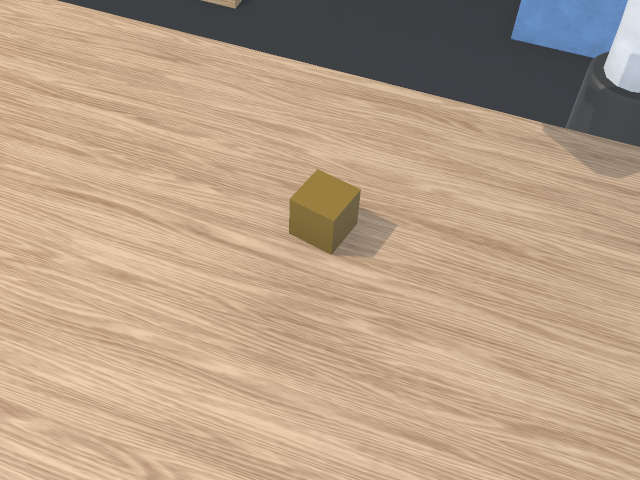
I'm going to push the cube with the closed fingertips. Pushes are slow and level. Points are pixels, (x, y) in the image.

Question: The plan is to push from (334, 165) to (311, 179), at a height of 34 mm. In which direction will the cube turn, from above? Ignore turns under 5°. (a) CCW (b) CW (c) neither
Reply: a

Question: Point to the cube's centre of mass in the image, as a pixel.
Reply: (324, 211)
